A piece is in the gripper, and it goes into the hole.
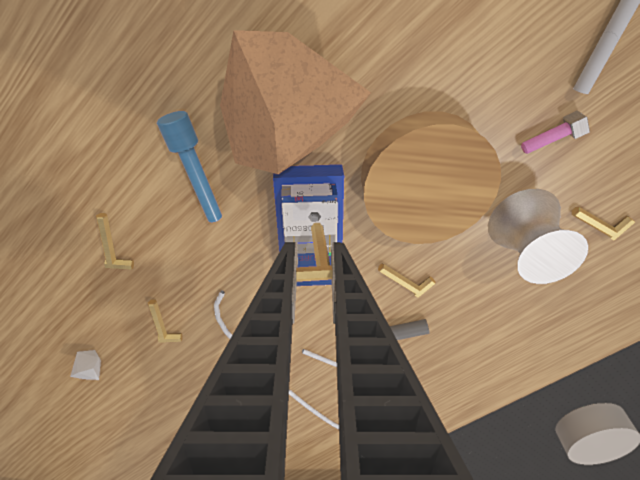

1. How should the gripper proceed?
Swing the piece's tail end 3° to the left, pivoting on its tip. Move the piece 1 mm to the left and 1 mm away from the viewer. Then guide it straight in.
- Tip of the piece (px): [316, 226]
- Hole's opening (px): [314, 216]
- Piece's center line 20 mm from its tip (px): [321, 252]
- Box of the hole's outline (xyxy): [308, 211, 321, 221]
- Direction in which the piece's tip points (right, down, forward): [-0.10, -0.59, 0.80]
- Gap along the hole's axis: 10 mm
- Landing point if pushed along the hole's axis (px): [316, 215]
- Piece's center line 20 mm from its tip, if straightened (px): [318, 253]
